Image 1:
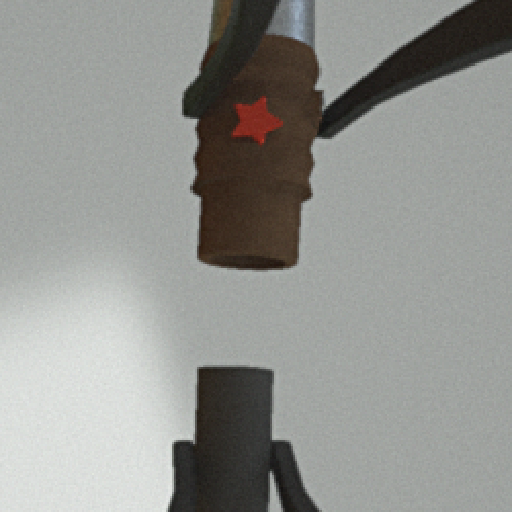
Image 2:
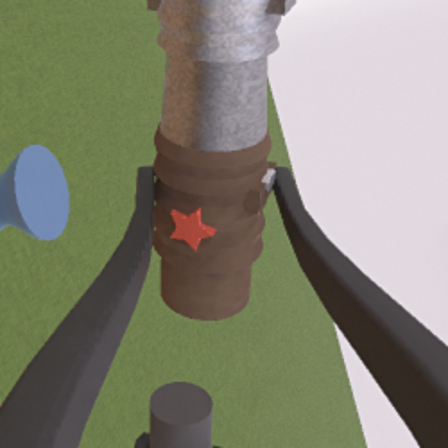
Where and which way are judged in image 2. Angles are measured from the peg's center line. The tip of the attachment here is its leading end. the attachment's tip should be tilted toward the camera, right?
yes

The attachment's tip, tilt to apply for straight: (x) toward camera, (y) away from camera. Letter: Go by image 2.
x

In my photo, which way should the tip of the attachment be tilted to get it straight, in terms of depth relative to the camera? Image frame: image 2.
Toward the camera

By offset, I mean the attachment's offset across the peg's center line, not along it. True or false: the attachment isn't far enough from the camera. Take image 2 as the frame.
False

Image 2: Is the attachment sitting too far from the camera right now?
Yes

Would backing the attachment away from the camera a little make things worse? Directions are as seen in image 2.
Yes

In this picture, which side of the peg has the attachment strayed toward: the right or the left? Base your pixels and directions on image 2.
It has strayed toward the right.

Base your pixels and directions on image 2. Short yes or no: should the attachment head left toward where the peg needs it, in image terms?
Yes

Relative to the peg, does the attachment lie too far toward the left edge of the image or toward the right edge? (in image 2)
It lies too far toward the right edge.
